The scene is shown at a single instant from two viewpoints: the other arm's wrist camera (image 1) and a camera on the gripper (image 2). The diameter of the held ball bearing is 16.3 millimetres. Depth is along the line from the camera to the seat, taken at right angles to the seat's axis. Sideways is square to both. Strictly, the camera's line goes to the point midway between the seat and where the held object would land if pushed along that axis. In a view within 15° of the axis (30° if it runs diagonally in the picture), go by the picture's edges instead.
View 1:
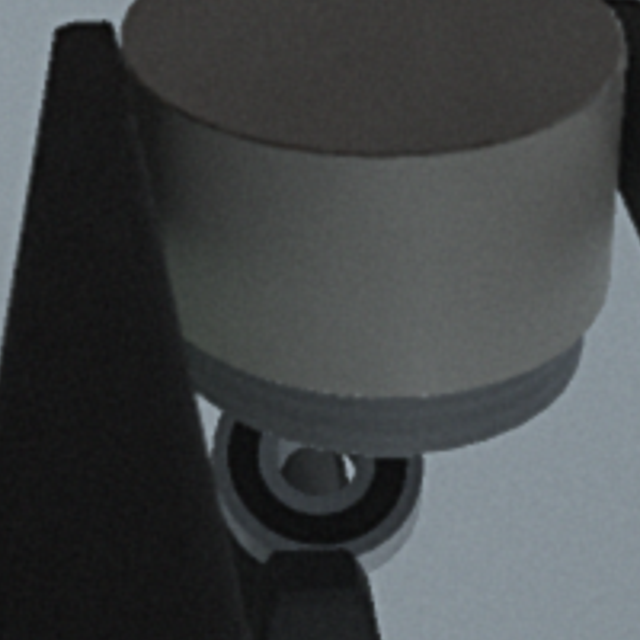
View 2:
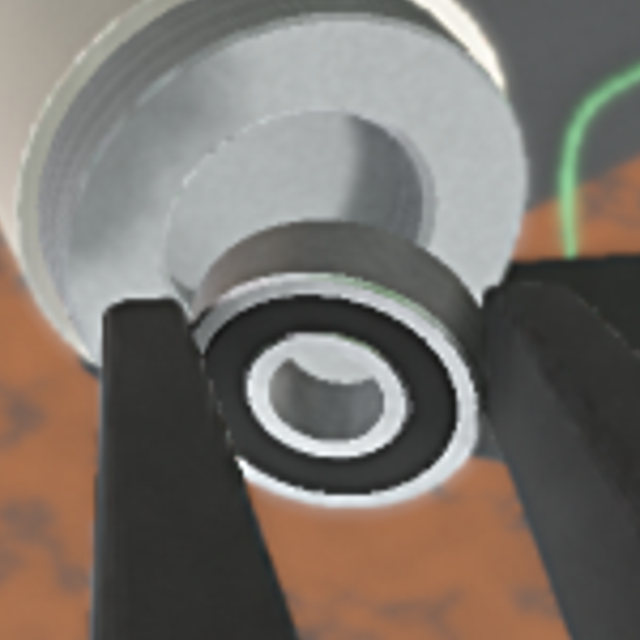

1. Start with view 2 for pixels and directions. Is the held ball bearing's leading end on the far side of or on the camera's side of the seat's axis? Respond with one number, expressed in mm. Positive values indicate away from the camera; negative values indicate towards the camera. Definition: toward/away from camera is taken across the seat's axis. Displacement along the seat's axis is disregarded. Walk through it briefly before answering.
View 2: leading end at (338, 339), seat at (298, 233)
View 1: leading end at (316, 457), seat at (364, 319)
Let g be the gap along the axis, d the offset away from view 2's camera, and s the offset to the right in view 2
s ≈ -1.5 mm
In view 2 it looks 6.0 mm out along the axis: 0.62 g + 0.79 d + 0.01 s = 6.0
In view 1 it looks -3.6 mm across the axis (right is positive): 0.93 d - 0.37 s = -3.6
Solving: g = 15.4 mm, d = -4.5 mm
Answer: -4.5
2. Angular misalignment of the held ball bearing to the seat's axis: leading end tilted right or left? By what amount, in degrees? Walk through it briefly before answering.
Leading end at (338, 339)
10 mm back along its center line: (312, 458)
If it were straight, that would be at (408, 447)
The difference has a component of 86.5 px left
At about 19.42 px/mm, that's 86.5 / 19.42 = 4.5 mm
Its back end leans asin(4.5 / 10) = 27° that way, so its leading end points right
Answer: right, 27°
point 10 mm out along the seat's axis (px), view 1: (363, 429)
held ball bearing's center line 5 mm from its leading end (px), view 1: (318, 480)
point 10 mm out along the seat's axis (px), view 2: (358, 322)
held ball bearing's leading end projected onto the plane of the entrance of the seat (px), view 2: (245, 197)
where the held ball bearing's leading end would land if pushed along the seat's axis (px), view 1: (314, 292)
